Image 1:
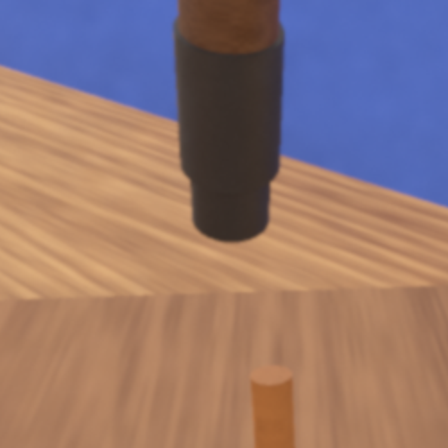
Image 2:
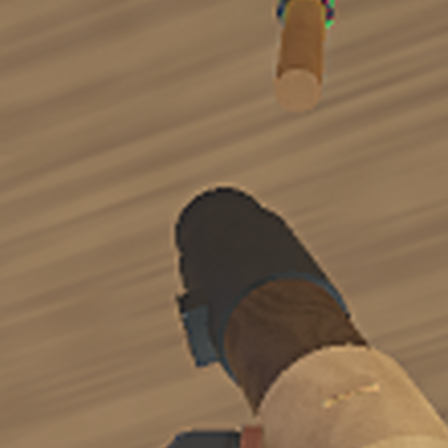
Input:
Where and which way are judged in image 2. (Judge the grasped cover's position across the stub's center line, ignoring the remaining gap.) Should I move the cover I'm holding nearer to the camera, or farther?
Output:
I should move it nearer.

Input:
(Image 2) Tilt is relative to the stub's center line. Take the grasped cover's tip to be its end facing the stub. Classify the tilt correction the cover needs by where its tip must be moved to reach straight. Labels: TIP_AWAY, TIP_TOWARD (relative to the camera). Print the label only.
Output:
TIP_TOWARD

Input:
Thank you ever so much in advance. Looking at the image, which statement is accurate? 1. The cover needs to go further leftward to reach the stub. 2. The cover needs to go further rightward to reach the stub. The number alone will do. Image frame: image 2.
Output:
2

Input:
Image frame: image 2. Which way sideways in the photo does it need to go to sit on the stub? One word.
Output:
right

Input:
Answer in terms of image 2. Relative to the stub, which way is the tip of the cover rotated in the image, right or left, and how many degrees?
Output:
Left, 15.6 degrees

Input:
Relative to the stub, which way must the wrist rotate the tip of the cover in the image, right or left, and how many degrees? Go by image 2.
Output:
Right, 15.6 degrees
